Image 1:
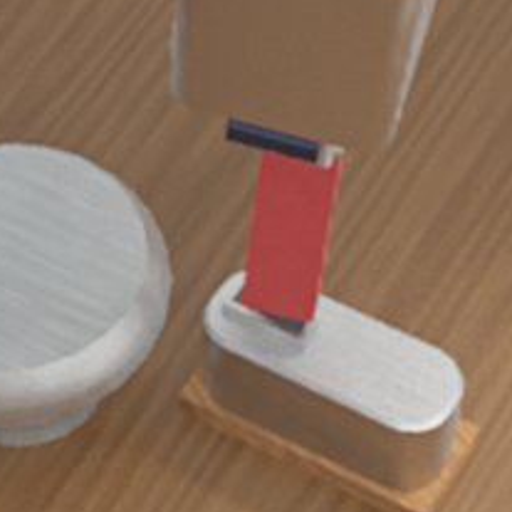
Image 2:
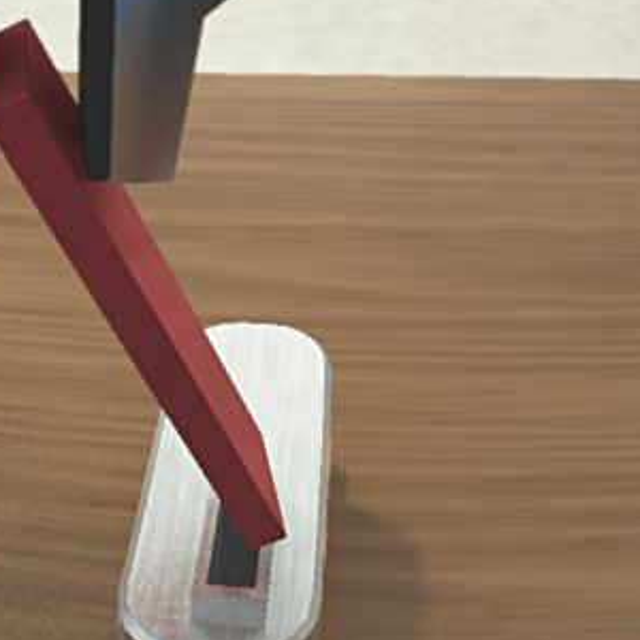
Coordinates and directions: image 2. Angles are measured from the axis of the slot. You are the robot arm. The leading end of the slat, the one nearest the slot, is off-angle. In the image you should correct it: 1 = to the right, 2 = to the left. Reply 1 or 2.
2
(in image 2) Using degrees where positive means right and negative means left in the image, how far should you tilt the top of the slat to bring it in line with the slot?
22.0°
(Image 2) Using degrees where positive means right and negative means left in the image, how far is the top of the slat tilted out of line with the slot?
-22.0°
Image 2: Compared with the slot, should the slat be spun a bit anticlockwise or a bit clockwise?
clockwise
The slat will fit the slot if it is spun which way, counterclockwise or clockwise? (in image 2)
clockwise
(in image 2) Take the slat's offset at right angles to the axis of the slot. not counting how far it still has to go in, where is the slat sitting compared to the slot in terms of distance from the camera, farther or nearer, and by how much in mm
farther, 2.7 mm
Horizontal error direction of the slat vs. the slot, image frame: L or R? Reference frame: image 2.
R
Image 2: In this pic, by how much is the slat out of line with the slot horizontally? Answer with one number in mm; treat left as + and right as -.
-2.0 mm
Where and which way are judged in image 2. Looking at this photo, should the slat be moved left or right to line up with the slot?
It should be moved left.
